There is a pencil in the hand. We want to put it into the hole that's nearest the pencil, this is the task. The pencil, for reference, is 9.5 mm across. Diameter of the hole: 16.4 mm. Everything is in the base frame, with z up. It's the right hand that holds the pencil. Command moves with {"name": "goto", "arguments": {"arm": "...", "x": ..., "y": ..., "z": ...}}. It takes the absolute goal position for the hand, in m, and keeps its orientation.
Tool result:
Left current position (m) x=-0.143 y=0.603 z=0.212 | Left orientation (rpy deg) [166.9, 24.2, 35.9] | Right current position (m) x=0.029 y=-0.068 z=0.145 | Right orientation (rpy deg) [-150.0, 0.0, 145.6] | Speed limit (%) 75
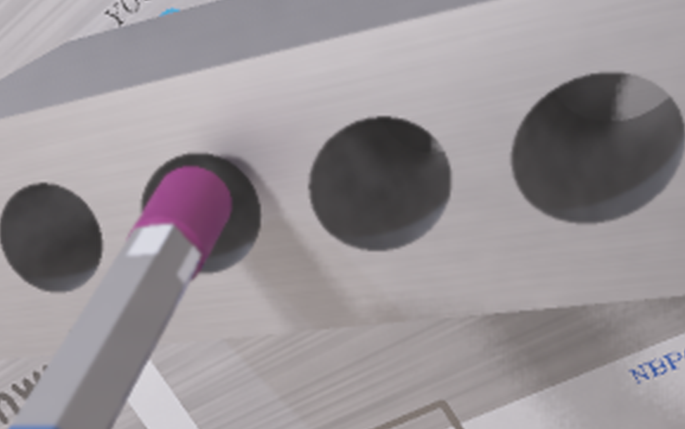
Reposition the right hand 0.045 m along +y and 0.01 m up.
{"name": "goto", "arguments": {"arm": "right", "x": 0.029, "y": -0.023, "z": 0.155}}
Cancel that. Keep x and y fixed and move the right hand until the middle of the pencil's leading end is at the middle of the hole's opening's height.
{"name": "goto", "arguments": {"arm": "right", "x": 0.029, "y": -0.068, "z": 0.138}}
